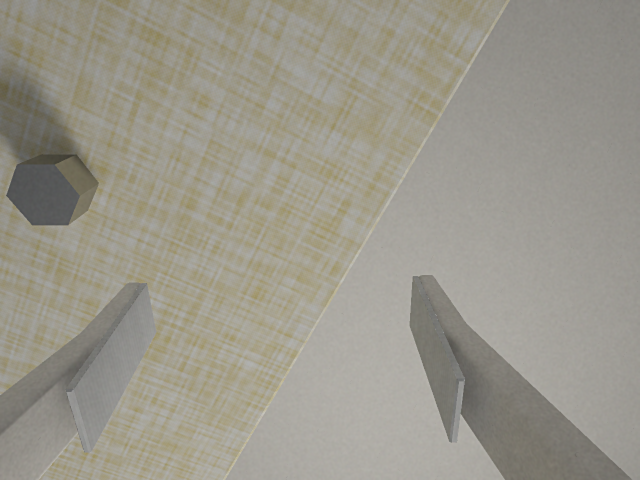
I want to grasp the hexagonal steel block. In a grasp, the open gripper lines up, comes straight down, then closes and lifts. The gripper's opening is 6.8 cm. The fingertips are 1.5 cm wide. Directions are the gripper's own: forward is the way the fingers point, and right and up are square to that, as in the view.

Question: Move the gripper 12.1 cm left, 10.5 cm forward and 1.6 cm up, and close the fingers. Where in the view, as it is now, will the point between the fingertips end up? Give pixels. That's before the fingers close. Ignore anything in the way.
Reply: (29, 161)

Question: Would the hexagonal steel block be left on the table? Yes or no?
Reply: Yes
